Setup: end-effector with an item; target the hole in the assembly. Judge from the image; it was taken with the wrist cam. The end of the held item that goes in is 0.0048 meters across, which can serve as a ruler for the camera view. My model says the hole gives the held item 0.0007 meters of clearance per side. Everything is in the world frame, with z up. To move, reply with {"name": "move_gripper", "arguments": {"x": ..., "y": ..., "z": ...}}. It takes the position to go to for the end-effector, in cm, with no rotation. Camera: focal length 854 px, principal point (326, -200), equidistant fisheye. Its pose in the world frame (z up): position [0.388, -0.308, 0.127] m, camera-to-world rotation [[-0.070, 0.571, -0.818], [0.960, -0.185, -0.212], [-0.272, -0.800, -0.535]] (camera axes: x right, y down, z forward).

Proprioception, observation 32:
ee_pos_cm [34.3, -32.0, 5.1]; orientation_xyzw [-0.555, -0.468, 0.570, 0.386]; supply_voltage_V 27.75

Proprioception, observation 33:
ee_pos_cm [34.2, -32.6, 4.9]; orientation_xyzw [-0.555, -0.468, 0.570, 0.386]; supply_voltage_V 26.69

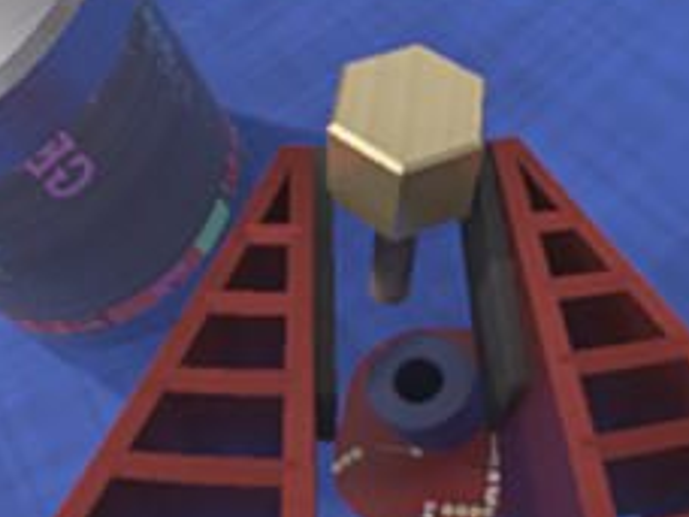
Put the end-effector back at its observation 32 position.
{"name": "move_gripper", "arguments": {"x": 34.3, "y": -32.0, "z": 5.1}}
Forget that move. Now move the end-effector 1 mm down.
{"name": "move_gripper", "arguments": {"x": 34.2, "y": -32.6, "z": 4.8}}
